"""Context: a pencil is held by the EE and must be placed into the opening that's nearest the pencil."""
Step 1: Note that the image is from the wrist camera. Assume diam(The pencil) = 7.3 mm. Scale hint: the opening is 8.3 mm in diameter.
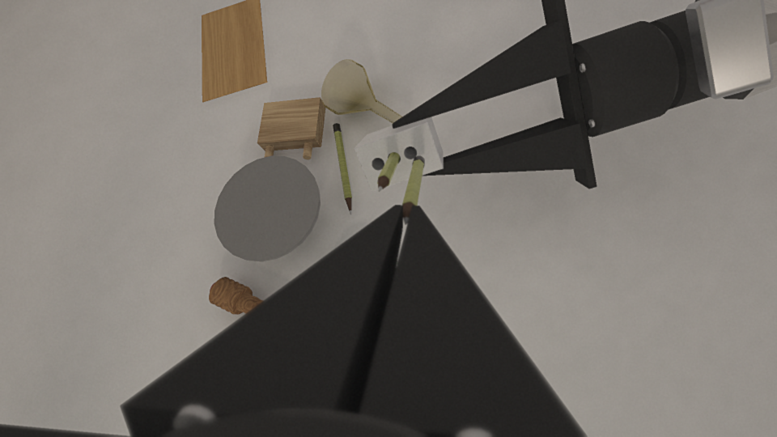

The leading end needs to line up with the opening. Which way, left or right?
Left

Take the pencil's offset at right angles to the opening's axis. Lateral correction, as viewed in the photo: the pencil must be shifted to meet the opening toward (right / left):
Left

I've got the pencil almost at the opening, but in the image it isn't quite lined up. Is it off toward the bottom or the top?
bottom

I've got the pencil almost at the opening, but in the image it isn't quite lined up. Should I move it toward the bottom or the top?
top

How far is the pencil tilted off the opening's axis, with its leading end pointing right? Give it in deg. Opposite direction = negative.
0

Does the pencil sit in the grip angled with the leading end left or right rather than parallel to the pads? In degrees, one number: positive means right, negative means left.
0

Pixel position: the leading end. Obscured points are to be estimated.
(419, 161)

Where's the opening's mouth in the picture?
(410, 152)

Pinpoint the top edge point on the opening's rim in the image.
(410, 146)

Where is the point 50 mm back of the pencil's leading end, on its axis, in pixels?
(413, 185)

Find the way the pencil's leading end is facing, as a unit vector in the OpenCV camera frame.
[0.11, -0.36, 0.93]

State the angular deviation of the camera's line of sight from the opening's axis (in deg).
13°

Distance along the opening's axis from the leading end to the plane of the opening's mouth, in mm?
Unclear when looking along the axis: about 2 to 30 mm. A side view would settle it.

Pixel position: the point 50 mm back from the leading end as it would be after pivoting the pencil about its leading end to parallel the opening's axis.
(413, 185)

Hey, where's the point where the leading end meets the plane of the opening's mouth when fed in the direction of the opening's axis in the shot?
(420, 157)

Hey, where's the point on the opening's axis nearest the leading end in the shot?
(409, 156)
